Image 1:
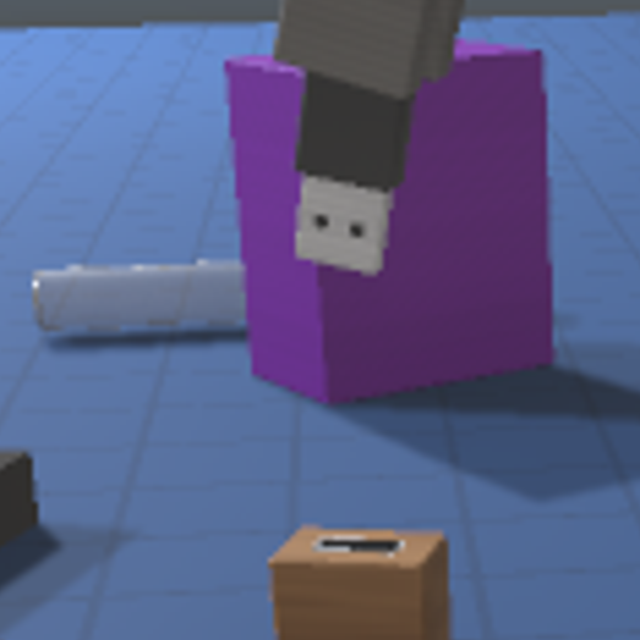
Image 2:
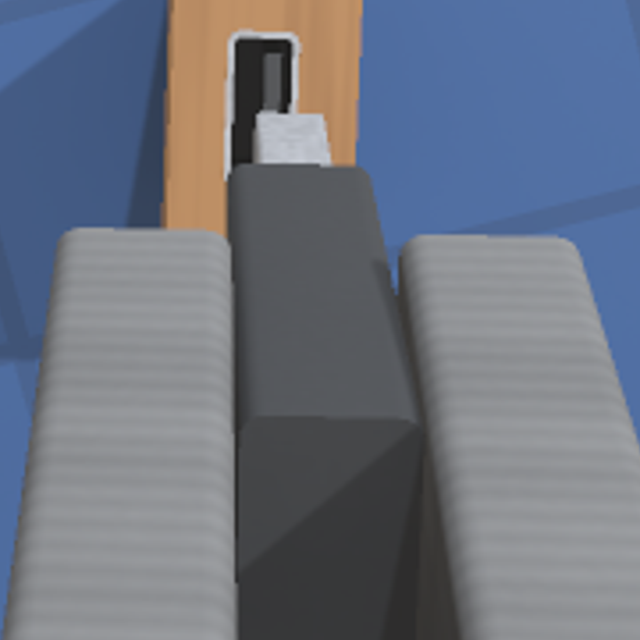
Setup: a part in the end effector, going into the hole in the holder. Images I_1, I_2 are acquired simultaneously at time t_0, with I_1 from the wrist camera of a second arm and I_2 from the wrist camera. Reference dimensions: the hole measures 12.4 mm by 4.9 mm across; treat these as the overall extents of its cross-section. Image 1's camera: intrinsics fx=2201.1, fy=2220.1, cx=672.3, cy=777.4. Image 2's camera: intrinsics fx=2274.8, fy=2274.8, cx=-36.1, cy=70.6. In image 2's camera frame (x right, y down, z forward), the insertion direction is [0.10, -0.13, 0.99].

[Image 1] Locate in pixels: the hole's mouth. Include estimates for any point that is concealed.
[358, 545]
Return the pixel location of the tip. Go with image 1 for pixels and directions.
[337, 262]
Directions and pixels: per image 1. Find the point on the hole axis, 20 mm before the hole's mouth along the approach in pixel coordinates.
[349, 415]
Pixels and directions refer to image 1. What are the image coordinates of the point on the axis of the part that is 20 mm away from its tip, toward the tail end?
[355, 121]
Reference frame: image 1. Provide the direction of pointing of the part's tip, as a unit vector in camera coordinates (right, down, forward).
[-0.19, 0.89, 0.41]
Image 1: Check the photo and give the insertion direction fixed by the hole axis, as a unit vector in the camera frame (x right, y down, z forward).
[0.01, 0.91, 0.40]
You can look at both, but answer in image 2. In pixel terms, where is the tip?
[287, 195]
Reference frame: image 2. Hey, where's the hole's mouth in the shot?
[261, 110]
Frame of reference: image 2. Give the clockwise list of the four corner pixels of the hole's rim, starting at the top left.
[235, 37], [293, 39], [287, 183], [229, 180]
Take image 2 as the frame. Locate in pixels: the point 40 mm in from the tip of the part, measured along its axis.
[321, 492]
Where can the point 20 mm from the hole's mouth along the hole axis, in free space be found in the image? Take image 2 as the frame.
[268, 148]
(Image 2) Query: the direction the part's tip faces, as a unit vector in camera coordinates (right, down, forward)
[0.09, -0.32, 0.94]
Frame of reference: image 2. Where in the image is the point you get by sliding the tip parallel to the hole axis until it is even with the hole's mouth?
[268, 106]
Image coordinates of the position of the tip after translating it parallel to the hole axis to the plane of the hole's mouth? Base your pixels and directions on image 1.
[357, 544]
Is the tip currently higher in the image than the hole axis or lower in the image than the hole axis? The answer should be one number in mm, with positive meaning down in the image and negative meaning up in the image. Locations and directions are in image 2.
-0.4
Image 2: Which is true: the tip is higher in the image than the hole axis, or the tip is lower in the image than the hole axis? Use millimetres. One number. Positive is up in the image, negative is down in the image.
0.4
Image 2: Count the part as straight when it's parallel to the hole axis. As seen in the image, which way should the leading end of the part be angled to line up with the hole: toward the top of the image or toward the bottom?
bottom
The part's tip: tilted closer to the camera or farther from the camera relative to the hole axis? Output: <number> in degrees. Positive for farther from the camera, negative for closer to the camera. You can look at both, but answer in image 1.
2.7
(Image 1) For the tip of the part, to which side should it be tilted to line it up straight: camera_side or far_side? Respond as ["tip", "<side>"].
["tip", "camera_side"]
